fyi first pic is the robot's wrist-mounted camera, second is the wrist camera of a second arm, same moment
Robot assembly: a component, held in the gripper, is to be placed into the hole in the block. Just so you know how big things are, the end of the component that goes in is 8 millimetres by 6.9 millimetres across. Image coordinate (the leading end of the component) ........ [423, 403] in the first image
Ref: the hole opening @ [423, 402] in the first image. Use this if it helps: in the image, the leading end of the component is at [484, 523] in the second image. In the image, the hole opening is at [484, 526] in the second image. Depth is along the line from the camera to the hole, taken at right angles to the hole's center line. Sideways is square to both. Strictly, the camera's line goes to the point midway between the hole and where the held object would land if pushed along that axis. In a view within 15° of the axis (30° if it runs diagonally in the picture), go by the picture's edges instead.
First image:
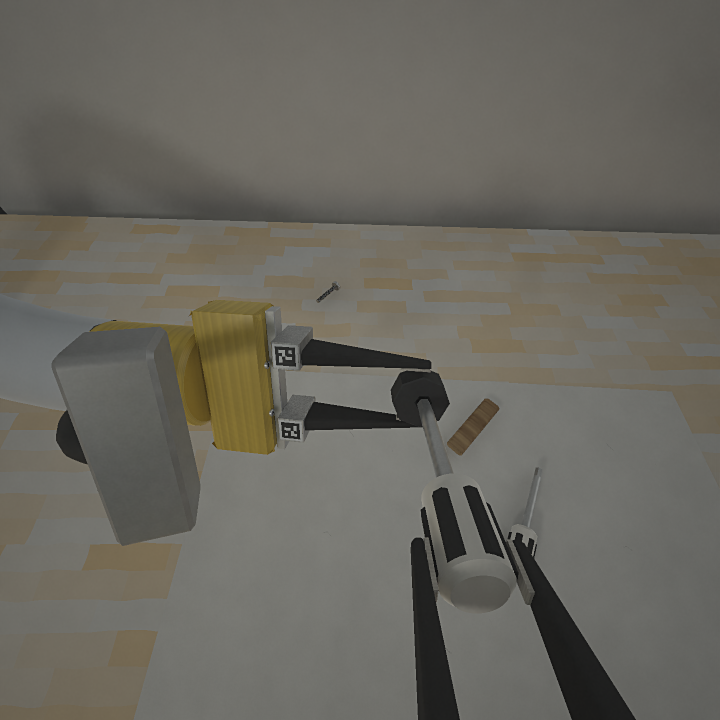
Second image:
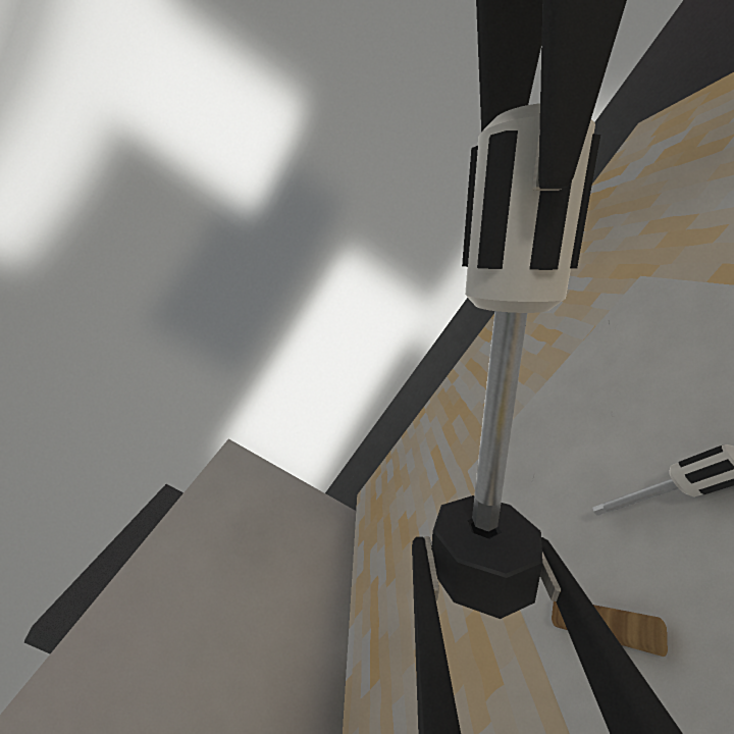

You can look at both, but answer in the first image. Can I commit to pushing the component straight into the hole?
Yes. It's lined up and straight, so guide it straight in.
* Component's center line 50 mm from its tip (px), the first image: [440, 460]
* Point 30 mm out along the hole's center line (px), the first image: [432, 433]
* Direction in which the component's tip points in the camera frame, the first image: [0.01, -0.41, 0.91]
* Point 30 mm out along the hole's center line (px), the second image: [494, 443]
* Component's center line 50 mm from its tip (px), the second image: [503, 375]
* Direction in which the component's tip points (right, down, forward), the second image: [0.00, 0.95, 0.31]
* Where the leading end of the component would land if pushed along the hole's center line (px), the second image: [484, 526]
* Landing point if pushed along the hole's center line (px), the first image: [423, 402]

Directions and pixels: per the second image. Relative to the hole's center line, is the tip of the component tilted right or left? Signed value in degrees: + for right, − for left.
0

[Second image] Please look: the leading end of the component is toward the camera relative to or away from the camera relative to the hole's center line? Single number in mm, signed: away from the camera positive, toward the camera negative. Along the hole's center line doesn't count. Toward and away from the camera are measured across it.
0.0
